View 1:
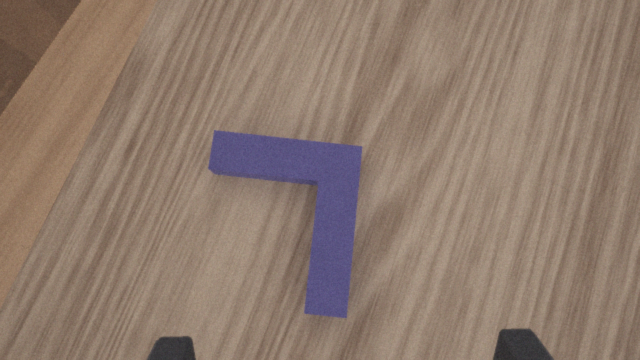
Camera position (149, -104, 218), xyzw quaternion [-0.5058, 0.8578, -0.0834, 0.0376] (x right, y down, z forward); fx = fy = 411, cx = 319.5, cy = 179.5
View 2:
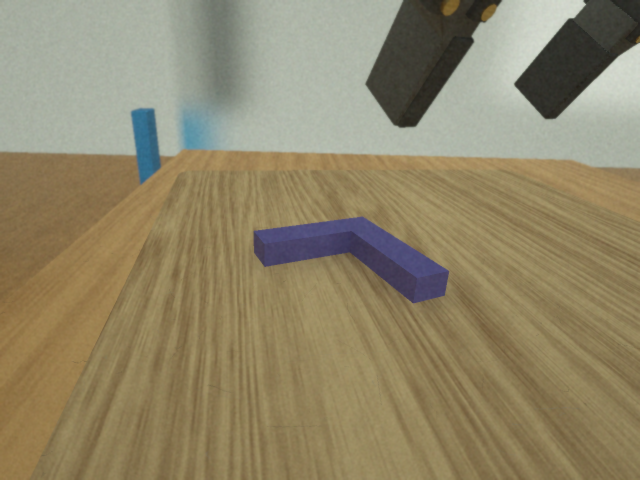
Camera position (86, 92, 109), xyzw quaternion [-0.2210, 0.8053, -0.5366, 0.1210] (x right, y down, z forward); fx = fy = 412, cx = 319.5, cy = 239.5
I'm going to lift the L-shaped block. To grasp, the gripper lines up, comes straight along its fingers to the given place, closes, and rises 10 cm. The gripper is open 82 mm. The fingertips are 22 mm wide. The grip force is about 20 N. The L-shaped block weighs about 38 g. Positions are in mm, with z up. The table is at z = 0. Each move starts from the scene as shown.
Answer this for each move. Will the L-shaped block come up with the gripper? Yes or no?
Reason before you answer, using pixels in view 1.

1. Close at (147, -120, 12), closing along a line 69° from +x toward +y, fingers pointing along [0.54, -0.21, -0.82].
Open fingertips: (260, 256) and (423, 233)
Their height above the table: 12 mm
Way in: clear.
The fingers overlap it by 10 mm from their tips.
Width at the pads: 22 mm
Once gripped, the pads press on it head-on.
Weight: about 38 g
Center of mass: (306, 199)
The pads can hold that.
Answer: Yes

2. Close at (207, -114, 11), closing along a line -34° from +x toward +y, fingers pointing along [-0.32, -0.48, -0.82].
Open fingertips: (266, 227) and (282, 74)
Their height above the table: 11 mm
Way in: clear.
The fingers overlap it by 12 mm from their tips.
Width at the pads: 20 mm
Once gripped, the pads press on it head-on.
Weight: about 38 g
Center of mass: (306, 199)
The pads can hold that.
Answer: Yes
